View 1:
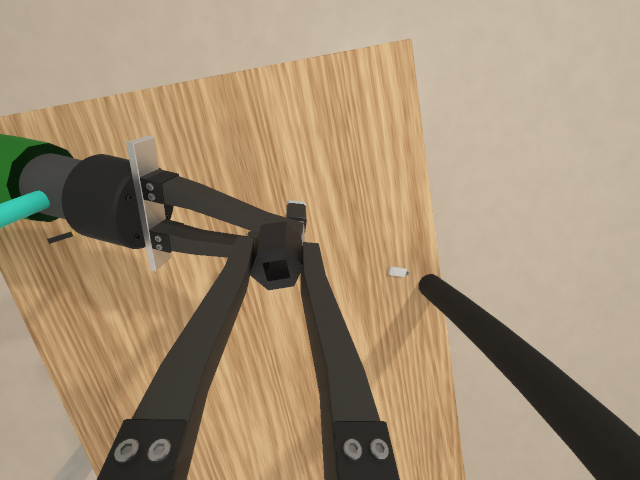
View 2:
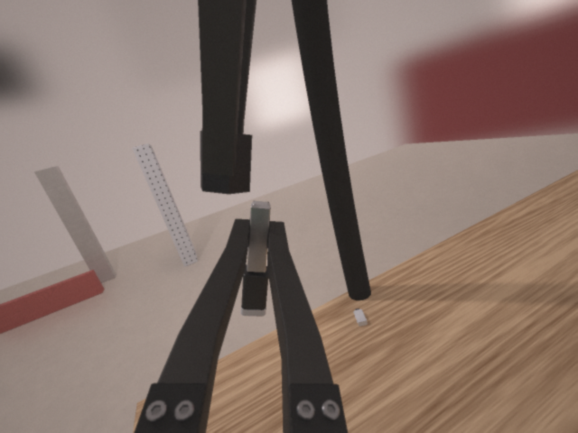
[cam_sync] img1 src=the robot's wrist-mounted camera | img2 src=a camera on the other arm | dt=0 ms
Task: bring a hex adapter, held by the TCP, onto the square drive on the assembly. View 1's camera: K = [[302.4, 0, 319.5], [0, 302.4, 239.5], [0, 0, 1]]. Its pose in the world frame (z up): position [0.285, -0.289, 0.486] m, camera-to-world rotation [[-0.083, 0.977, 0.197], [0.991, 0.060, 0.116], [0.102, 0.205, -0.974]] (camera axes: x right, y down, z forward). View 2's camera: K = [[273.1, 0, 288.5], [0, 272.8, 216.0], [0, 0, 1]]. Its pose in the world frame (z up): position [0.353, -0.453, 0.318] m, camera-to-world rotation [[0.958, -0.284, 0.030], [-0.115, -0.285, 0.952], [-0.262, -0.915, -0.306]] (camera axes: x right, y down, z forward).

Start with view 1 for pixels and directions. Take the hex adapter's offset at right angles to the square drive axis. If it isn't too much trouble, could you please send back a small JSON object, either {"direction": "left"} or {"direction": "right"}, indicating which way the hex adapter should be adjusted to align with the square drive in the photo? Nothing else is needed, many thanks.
{"direction": "right"}
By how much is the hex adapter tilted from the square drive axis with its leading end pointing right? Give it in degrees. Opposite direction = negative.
-1.1
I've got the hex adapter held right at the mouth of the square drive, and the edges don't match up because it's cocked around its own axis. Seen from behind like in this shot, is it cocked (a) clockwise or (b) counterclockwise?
b
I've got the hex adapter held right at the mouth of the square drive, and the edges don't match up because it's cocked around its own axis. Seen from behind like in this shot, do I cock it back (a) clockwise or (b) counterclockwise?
a
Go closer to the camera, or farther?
Farther.
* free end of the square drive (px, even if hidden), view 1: (295, 259)
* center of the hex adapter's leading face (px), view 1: (278, 240)
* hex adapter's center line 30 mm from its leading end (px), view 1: (276, 268)
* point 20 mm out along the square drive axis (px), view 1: (295, 278)
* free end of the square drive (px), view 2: (261, 202)
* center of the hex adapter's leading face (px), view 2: (224, 189)
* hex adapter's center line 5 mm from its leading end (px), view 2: (225, 180)
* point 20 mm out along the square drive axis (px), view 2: (263, 171)
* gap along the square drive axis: 9.7 mm
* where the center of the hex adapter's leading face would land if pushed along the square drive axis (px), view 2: (224, 205)
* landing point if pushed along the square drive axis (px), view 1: (278, 232)
